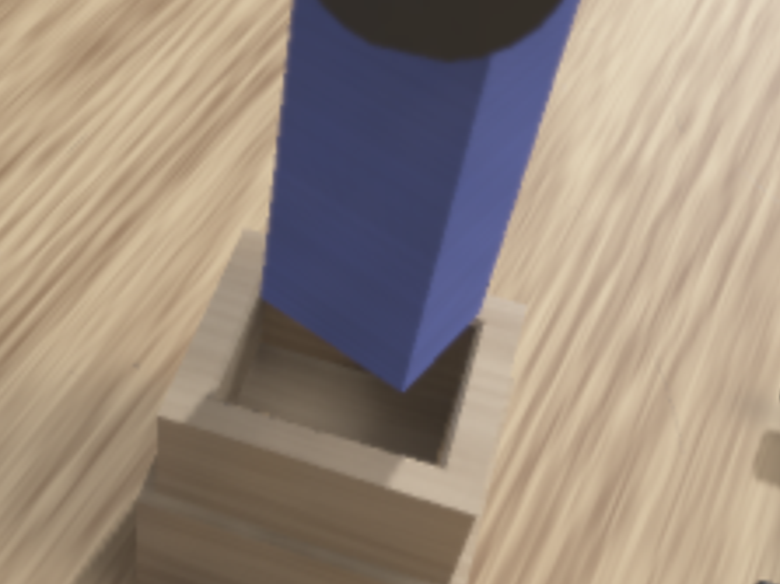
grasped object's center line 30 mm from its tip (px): (409,117)
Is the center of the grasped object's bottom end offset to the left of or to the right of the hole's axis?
right
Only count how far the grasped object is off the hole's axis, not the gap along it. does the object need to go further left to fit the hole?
yes
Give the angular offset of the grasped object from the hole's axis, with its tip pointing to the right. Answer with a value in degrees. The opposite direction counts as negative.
+0.1
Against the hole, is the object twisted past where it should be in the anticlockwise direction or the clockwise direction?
clockwise
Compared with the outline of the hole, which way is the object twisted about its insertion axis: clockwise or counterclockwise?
It's twisted clockwise.
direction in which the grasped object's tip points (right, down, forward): [-0.01, 0.65, 0.76]
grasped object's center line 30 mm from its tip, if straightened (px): (409,117)
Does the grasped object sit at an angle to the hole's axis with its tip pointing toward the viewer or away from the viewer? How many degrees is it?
away, 0.1°
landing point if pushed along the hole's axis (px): (362,334)
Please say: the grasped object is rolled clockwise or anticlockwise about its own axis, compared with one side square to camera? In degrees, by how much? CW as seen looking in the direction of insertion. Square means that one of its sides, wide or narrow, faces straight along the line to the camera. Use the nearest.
clockwise, 27.4°
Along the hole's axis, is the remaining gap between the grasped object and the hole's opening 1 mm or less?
no
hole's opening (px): (349,358)
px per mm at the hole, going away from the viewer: 6.4
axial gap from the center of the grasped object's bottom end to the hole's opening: 0.005 m
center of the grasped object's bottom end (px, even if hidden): (368,308)
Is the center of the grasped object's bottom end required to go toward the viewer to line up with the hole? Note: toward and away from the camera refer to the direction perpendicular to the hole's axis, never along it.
yes
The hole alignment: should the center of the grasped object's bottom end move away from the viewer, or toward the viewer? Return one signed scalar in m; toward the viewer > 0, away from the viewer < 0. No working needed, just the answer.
+0.004
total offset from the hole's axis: 0.004 m
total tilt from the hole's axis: 0.1°
